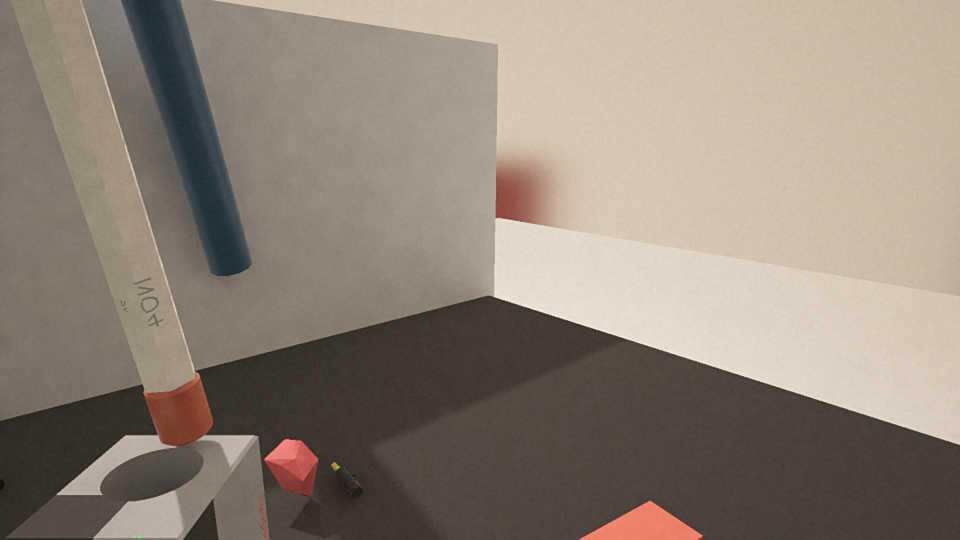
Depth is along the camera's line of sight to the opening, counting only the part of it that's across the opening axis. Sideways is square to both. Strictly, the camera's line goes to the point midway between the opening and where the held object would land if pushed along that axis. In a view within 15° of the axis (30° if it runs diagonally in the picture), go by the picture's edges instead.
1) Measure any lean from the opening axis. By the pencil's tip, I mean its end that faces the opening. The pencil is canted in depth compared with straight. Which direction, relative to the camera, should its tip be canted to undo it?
Toward the camera
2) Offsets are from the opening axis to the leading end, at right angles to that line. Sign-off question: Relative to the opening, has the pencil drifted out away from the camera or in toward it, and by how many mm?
Out away from the camera, 7 mm
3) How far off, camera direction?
7 mm too far from the camera.
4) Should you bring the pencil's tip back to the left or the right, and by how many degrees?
The left, 8°
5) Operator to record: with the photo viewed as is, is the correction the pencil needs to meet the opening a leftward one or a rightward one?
Leftward
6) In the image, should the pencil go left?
Yes
